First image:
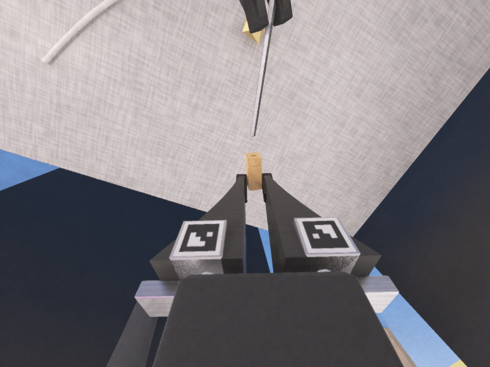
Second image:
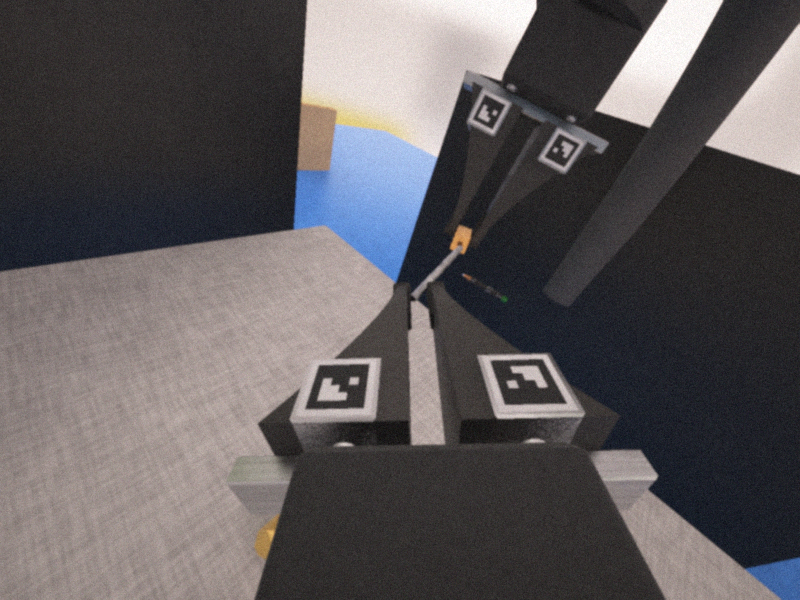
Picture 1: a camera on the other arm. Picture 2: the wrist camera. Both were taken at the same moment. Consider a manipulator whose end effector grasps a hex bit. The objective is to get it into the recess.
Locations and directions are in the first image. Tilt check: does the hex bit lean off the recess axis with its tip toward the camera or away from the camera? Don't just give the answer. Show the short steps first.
If it were straight, the hex bit would be seen about 75° from end-on
It's seen about 83° from end-on
Its tail end leans 83 - 75 = 8° away from the camera, so its tip points toward the camera
So: Toward

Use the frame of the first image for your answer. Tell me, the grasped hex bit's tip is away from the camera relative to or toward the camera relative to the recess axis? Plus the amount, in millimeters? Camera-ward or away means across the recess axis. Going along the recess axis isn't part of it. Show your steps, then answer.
The first image: tip at (252, 136), recess at (253, 155)
The second image: tip at (460, 247), recess at (459, 244)
Let g be the gap along the axis, d the offset away from the first image's camera, and s the offset to the right in the first image
s ≈ -0.2 mm
In the first image it looks 11.8 mm out along the axis: 0.94 g + 0.35 d = 11.8
In the second image it looks 1.9 mm out along the axis: 0.3 g + 0.91 d - 0.28 s = 1.9
Solving: g = 13.4 mm, d = -2.4 mm
So: Toward, 2.4 mm

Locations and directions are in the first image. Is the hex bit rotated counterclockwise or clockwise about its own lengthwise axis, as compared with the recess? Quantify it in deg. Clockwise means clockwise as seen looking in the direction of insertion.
Unclear from this view: probably between 16° clockwise and 27° counterclockwise. I'd look again from closer, or from another side.

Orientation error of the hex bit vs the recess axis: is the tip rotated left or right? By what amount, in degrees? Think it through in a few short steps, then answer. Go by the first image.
Tip at (252, 136)
50 mm back along its center line: (267, 37)
If it were straight, that would be at (249, 32)
The difference has a component of 18.3 px right
At about 2.01 px/mm, that's 18.3 / 2.01 = 9.1 mm
Its tail end leans asin(9.1 / 50) = 10° that way, so its tip points left
So: Left, 10°
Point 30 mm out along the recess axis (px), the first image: (252, 106)
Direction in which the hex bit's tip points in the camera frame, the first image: [-0.14, 0.92, 0.37]
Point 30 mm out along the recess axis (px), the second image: (455, 260)
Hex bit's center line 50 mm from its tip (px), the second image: (427, 282)
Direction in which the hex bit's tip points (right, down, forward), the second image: [0.46, -0.46, 0.76]
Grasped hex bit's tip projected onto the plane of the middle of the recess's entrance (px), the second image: (462, 241)
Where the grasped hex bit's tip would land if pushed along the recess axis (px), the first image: (253, 156)

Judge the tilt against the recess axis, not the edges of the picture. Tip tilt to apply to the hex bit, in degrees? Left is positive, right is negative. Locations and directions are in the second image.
+12°

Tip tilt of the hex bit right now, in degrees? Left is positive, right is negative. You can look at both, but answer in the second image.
-12°
